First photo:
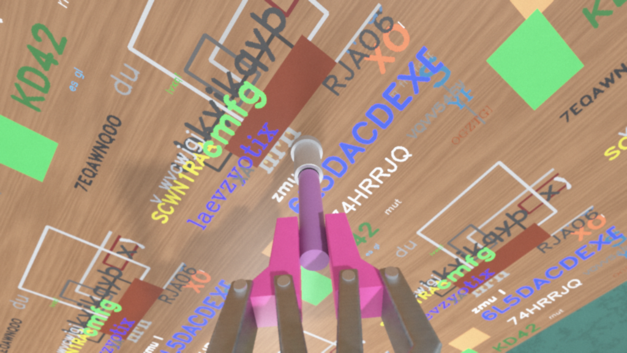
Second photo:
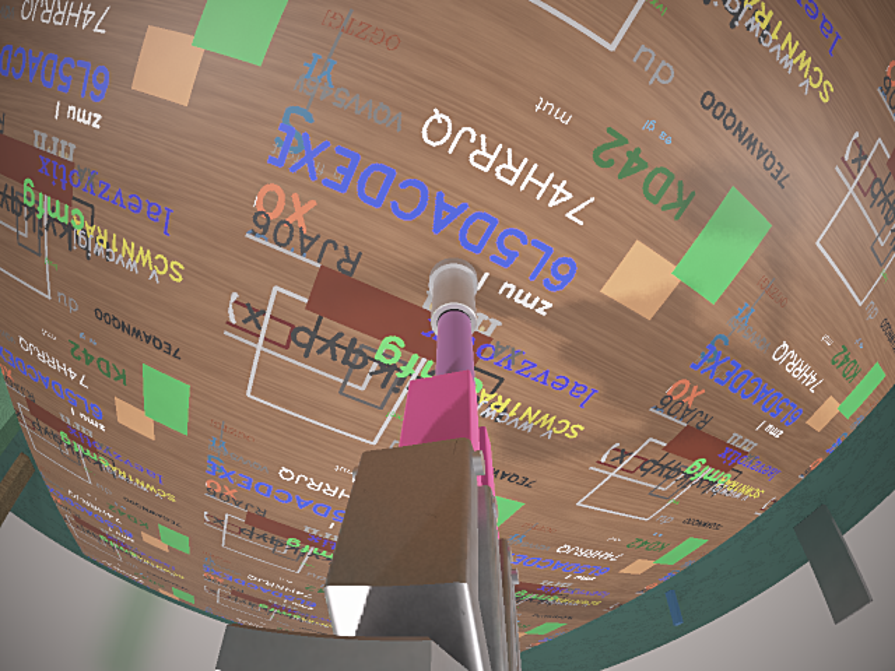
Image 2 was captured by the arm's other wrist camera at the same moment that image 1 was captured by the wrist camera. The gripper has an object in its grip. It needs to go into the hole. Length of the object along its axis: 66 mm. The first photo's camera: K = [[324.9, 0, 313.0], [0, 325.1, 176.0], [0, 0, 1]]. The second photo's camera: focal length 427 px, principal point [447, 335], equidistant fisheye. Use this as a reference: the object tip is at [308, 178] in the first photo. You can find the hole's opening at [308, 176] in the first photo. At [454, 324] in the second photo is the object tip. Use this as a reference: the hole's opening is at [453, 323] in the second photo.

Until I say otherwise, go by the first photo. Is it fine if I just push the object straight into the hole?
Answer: Yes. It's lined up and straight, so guide it straight in.
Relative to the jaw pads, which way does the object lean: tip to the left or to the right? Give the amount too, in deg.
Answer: 0°
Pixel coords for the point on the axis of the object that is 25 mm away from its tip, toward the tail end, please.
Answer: [310, 202]
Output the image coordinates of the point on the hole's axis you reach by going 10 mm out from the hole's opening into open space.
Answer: [309, 186]
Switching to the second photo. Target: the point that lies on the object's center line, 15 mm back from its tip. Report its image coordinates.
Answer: [454, 348]
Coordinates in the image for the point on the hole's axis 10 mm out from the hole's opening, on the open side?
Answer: [454, 338]
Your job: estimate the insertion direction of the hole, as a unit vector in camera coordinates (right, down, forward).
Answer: [0.01, -0.56, 0.83]
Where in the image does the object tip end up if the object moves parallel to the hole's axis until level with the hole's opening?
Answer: [454, 323]
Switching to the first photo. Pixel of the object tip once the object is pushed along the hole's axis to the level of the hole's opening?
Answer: [308, 177]
